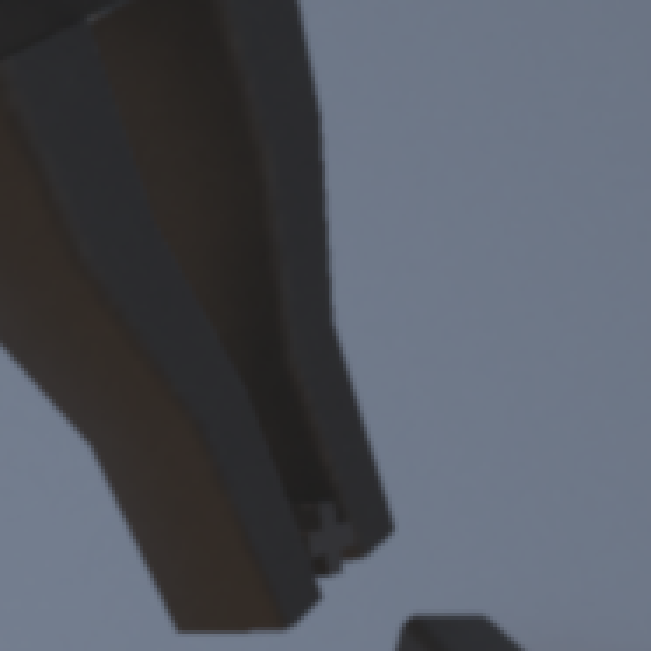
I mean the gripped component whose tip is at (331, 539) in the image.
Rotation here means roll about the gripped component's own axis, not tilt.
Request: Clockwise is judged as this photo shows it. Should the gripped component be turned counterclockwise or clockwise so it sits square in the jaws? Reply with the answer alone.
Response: Counterclockwise
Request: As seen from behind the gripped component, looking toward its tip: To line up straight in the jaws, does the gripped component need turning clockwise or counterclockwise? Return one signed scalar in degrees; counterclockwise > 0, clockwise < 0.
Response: -17.5
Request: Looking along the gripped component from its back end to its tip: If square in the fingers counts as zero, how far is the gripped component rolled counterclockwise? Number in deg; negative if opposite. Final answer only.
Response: 17.5
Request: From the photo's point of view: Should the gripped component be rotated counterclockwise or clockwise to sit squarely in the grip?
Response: Counterclockwise
